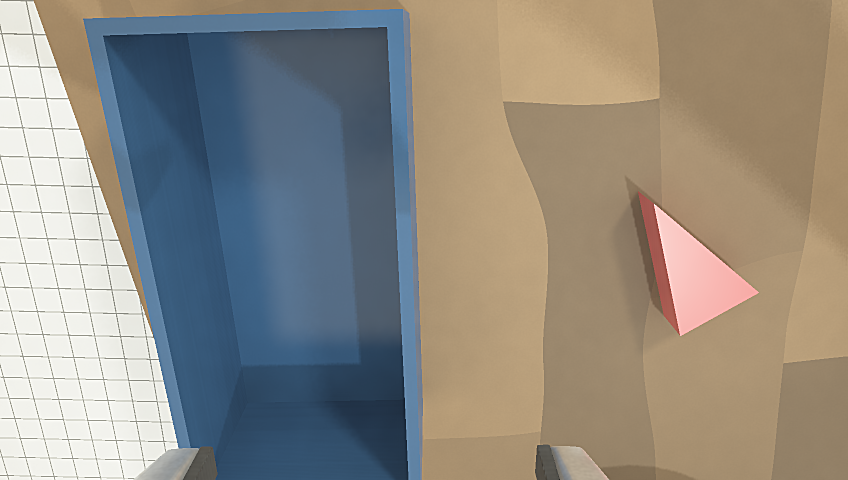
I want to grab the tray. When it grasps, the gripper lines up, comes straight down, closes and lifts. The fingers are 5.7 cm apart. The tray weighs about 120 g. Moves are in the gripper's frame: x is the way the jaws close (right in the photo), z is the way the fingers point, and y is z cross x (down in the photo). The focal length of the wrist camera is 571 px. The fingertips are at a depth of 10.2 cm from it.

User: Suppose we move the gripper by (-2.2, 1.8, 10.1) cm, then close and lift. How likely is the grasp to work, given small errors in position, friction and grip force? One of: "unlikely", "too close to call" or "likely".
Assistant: too close to call

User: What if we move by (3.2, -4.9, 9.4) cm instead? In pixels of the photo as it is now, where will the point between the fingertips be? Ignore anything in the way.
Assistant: (502, 105)

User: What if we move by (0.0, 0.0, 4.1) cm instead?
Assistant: (389, 339)

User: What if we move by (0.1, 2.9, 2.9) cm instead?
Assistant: (394, 468)

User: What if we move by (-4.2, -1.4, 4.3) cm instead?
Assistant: (214, 286)

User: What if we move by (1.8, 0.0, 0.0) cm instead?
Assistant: (474, 457)

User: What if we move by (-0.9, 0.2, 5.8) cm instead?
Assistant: (358, 313)
